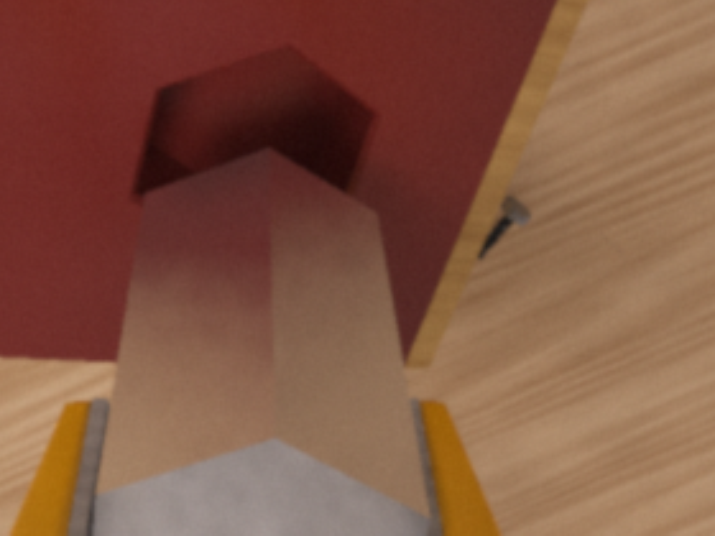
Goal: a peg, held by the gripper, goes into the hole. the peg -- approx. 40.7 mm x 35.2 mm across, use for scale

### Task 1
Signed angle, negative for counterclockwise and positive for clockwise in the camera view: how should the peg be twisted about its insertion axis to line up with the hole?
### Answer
8°
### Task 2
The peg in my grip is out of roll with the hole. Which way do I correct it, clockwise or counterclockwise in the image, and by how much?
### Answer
Clockwise, by 8°.
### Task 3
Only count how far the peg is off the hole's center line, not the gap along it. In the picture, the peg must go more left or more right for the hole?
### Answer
More right
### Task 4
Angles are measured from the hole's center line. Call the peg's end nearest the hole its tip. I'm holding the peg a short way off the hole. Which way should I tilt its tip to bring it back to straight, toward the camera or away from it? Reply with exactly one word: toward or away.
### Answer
toward
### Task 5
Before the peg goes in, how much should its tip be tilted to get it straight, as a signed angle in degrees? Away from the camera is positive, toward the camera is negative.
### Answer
-4°
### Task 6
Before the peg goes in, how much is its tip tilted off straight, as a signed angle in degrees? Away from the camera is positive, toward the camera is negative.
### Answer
+4°
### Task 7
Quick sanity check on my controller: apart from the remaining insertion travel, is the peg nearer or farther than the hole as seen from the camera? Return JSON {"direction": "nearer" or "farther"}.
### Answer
{"direction": "farther"}
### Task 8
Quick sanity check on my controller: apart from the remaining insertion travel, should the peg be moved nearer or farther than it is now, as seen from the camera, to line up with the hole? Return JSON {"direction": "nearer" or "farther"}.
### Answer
{"direction": "nearer"}
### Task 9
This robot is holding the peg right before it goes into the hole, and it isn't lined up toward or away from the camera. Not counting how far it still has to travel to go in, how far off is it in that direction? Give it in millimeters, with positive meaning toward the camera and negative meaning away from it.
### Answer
-7.8 mm
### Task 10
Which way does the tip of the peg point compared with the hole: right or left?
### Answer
Right
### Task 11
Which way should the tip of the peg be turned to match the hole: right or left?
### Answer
Left
